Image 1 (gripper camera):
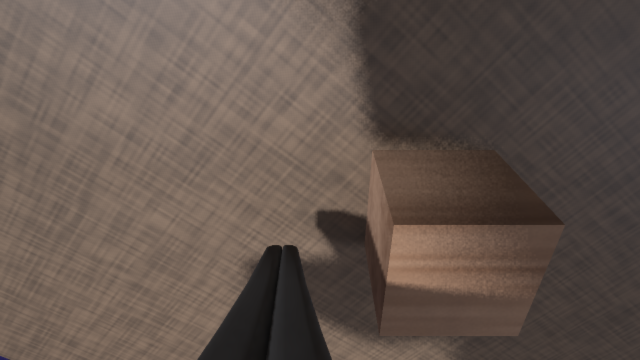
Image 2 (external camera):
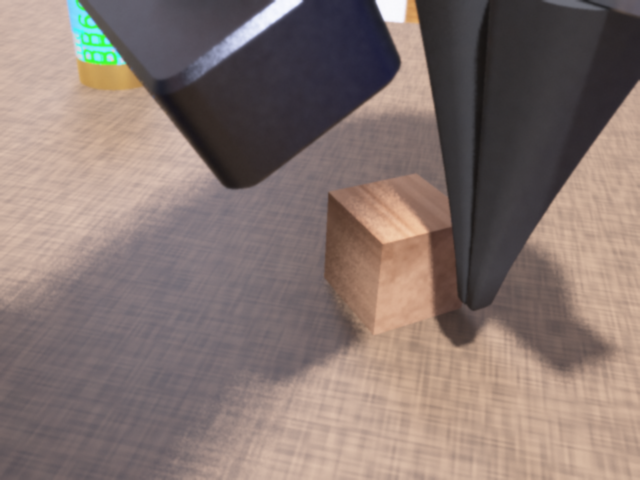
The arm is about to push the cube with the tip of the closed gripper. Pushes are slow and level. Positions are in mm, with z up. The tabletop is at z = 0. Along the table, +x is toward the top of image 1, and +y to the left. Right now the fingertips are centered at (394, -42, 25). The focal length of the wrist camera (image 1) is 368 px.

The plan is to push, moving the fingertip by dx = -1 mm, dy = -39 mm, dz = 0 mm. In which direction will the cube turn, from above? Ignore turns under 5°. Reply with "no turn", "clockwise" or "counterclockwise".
no turn

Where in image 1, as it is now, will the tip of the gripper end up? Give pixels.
(439, 256)

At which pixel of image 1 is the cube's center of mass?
(440, 237)

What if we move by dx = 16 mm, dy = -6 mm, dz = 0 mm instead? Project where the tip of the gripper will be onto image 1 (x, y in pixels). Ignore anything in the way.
(307, 200)

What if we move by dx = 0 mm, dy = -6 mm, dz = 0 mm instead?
(308, 253)

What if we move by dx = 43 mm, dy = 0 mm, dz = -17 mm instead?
(279, 60)

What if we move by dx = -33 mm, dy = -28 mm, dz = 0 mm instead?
(385, 338)

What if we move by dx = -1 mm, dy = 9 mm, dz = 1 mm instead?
(245, 259)

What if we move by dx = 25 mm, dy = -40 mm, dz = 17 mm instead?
(495, 207)
